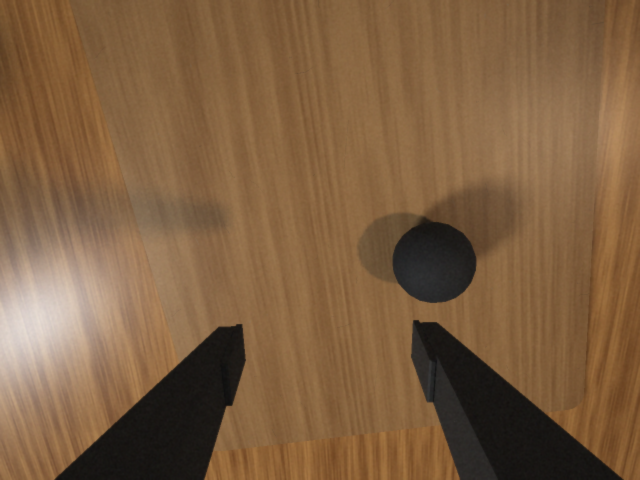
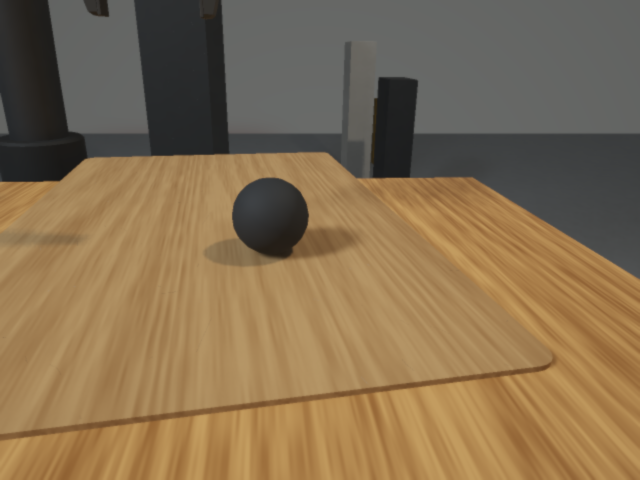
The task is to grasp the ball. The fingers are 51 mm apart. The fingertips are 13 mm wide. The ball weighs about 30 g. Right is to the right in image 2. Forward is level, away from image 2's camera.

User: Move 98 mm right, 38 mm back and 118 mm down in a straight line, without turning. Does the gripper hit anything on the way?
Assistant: Yes
